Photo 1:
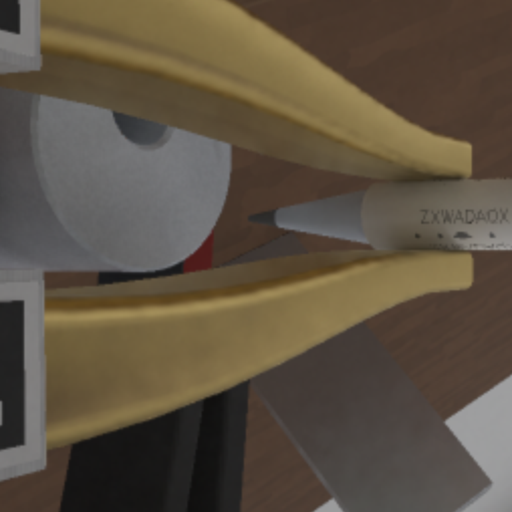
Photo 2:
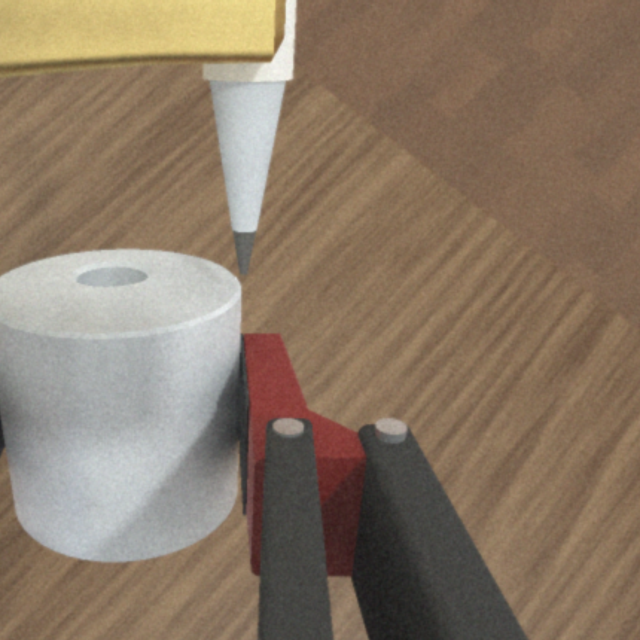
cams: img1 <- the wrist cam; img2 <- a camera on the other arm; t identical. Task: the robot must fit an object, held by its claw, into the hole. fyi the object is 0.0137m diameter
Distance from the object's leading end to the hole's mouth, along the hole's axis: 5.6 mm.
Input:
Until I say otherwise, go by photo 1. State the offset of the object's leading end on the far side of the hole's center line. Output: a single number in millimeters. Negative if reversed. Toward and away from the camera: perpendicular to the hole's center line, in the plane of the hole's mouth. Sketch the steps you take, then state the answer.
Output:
Photo 1: leading end at (249, 218), hole at (145, 107)
Photo 2: leading end at (243, 273), hole at (111, 273)
Let g be the gap along the axis, d the offset away from photo 1's camera, and s the offset downward in photo 1
s ≈ 23.0 mm
In photo 1 it looks 16.7 mm out along the axis: 0.73 g + 0.68 d - 0.06 s = 16.7
In photo 2 it looks 22.7 mm across the axis (right is positive): 0.99 d + 0.11 s = 22.7
Solving: g = 5.8 mm, d = 20.4 mm
So: 20.4
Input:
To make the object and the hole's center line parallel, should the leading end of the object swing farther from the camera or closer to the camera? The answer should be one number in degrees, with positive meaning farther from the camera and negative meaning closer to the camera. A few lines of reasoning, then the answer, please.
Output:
Leading end at (249, 218)
50 mm back along its center line: (463, 214)
If it were straight, that would be at (463, 214)
The difference has a component of 0.0 px farther from the camera
At about 2.18 px/mm, that's 0.0 / 2.18 = 0.0 mm
Its tail end leans asin(0.0 / 50) = 0° that way
So: 0
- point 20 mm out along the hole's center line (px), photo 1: (232, 101)
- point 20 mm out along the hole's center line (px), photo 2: (104, 170)
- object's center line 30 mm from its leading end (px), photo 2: (247, 87)
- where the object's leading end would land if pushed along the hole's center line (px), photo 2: (242, 303)
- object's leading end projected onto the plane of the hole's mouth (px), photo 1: (228, 218)
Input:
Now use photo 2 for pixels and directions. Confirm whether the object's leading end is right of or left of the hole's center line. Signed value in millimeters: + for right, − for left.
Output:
24.5
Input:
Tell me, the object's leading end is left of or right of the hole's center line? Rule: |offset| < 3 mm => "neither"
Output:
right
